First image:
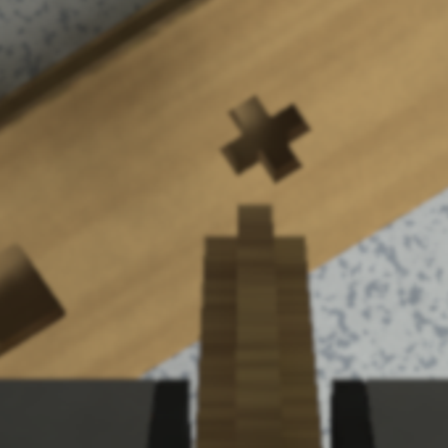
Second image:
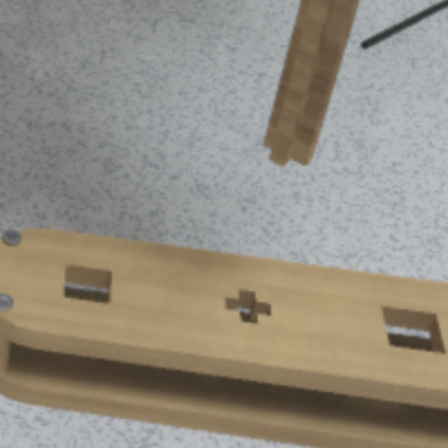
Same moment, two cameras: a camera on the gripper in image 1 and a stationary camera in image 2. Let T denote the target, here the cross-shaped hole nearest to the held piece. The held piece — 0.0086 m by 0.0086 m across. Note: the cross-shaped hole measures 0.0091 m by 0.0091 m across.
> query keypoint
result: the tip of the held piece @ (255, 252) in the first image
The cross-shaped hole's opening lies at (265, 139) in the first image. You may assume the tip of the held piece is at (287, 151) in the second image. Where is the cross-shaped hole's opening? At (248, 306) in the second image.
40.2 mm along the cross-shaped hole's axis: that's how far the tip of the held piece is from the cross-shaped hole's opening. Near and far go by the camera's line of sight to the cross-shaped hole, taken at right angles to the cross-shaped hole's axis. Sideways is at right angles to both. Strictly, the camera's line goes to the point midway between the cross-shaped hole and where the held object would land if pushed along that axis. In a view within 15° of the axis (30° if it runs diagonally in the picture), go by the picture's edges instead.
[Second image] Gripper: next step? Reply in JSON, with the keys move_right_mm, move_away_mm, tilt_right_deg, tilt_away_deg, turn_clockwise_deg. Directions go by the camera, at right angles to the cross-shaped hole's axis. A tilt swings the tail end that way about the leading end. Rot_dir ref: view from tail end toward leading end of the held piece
{"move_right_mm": 0.9, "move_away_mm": -0.2, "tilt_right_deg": 0, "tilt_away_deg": 2, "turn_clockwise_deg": -33}
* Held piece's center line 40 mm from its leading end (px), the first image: (258, 440)
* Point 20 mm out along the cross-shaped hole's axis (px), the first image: (265, 189)
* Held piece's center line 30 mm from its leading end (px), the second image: (324, 19)
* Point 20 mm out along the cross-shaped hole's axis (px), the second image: (269, 234)
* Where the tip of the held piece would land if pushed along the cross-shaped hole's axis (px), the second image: (243, 304)
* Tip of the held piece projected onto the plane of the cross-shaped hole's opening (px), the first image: (256, 140)
